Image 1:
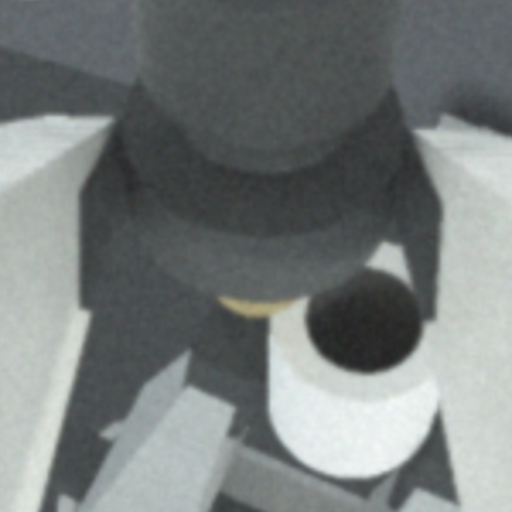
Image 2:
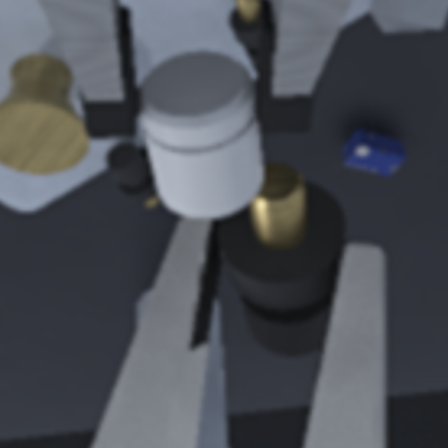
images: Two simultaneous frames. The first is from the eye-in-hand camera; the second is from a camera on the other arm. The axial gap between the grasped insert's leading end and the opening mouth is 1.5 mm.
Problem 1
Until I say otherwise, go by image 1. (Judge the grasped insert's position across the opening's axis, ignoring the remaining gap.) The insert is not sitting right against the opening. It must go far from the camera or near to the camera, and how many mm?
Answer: Near to the camera, by 3.1 mm.

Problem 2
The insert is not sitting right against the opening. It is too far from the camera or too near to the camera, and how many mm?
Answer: Too far from the camera, by 3.1 mm.

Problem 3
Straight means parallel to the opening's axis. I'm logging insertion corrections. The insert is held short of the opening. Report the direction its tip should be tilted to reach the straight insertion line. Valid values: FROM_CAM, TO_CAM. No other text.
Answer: FROM_CAM

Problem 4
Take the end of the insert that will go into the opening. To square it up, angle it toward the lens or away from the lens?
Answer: Away from the lens
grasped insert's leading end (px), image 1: [258, 279]
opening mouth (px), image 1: [364, 319]
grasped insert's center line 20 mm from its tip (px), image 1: [262, 165]
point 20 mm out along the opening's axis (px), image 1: [379, 229]
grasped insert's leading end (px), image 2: [274, 181]
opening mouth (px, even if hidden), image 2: [210, 180]
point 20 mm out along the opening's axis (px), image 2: [221, 246]
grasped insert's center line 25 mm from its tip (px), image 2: [284, 251]
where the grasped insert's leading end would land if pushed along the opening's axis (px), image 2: [273, 175]
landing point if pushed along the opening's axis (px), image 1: [258, 285]
